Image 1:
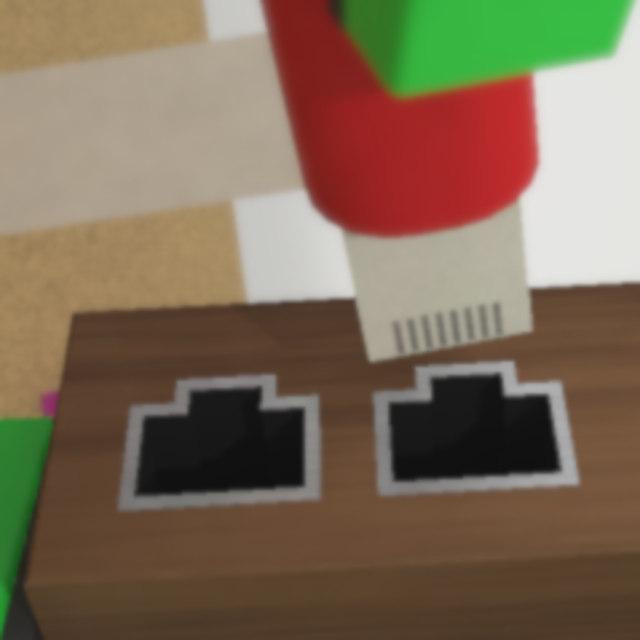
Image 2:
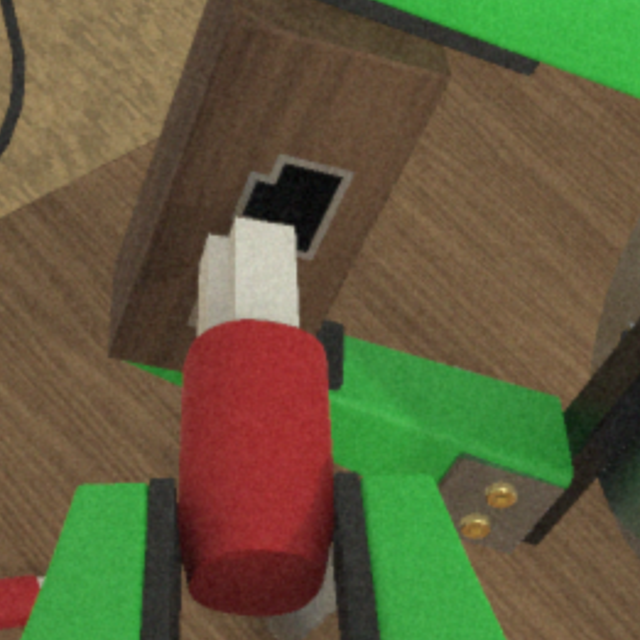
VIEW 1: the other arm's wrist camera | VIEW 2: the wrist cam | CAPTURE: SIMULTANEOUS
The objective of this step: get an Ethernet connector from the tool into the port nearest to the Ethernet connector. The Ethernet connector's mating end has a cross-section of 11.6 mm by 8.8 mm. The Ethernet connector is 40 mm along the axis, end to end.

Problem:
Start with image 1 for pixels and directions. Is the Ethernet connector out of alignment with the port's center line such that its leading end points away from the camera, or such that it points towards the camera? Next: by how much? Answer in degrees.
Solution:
away, 1°
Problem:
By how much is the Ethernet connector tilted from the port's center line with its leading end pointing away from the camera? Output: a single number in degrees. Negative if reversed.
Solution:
1
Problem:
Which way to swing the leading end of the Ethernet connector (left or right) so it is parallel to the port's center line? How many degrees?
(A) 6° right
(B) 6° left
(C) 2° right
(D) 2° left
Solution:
B
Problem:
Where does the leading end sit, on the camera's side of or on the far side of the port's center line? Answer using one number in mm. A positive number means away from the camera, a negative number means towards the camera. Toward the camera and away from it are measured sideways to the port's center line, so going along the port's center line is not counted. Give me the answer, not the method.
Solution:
4.9
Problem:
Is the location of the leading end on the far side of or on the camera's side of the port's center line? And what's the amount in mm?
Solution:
far side, 4.9 mm
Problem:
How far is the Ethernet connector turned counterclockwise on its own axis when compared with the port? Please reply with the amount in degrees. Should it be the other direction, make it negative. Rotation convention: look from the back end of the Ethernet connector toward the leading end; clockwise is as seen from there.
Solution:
5
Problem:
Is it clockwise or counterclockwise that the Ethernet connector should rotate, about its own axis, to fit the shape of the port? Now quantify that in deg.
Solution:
clockwise, 5°
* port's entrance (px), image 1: (472,436)
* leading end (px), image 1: (443,313)
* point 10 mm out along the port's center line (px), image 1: (474,347)
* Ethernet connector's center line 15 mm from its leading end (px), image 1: (420,161)
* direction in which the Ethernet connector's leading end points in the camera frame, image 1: [0.13, 0.74, 0.66]
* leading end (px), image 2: (252,255)
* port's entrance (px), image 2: (296,208)
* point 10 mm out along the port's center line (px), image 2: (301,267)
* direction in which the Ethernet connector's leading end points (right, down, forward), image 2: [0.00, -0.73, 0.68]
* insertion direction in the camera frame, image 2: [-0.02, -0.66, 0.75]
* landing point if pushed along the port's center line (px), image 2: (250,209)
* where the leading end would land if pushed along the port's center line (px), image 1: (444,383)
